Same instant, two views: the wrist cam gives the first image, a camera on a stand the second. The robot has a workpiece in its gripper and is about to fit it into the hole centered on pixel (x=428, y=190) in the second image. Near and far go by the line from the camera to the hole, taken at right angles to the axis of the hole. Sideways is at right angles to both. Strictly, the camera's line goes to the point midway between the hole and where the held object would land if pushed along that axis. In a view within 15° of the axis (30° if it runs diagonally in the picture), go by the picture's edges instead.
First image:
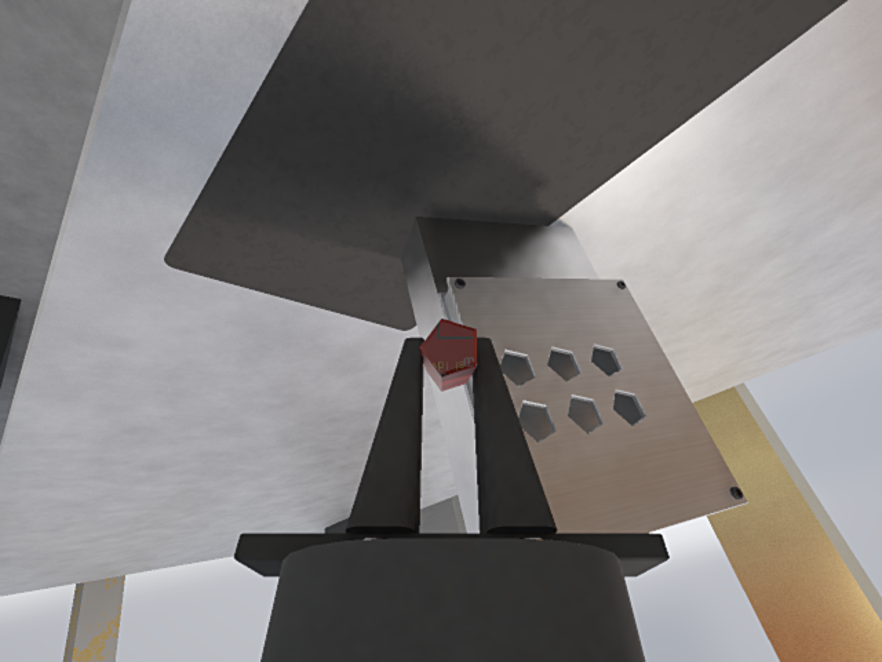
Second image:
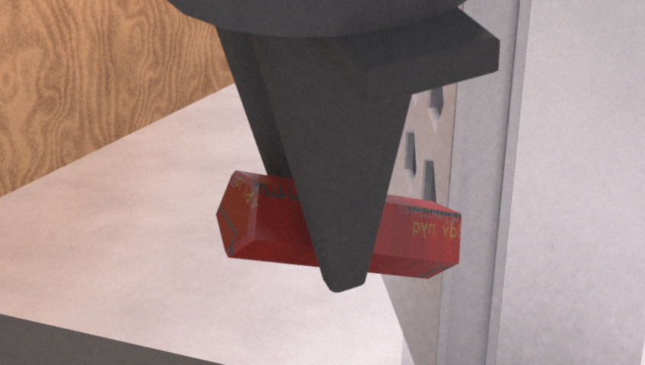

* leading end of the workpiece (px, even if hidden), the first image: (448, 370)
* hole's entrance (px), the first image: (517, 367)
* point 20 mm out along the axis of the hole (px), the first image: (537, 346)
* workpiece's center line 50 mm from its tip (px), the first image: (450, 350)
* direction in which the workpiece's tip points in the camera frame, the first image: [0.00, 0.23, 0.97]
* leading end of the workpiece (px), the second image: (441, 240)
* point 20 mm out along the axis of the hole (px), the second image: (356, 190)
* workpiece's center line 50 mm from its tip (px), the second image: (258, 215)
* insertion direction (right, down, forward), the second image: [0.99, 0.00, 0.10]
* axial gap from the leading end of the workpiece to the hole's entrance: 4.7 mm
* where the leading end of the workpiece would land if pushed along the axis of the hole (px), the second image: (461, 239)
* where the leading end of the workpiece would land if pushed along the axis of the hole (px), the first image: (444, 375)
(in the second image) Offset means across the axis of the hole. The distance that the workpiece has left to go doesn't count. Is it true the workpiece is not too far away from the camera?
Yes
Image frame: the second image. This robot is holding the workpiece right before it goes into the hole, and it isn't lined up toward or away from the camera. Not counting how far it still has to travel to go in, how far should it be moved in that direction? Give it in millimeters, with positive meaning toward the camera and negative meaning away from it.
-36.5 mm
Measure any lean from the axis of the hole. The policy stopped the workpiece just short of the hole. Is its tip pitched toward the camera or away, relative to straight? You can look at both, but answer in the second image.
Its tip is pitched away from the camera.
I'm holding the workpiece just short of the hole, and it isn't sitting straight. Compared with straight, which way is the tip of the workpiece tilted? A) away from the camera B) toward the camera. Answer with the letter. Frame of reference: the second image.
A
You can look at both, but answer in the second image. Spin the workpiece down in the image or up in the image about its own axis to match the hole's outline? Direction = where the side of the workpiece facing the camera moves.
up
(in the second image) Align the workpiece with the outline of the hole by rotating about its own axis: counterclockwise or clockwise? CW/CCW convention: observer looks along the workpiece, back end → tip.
counterclockwise
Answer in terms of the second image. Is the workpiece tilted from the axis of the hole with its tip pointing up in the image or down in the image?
down
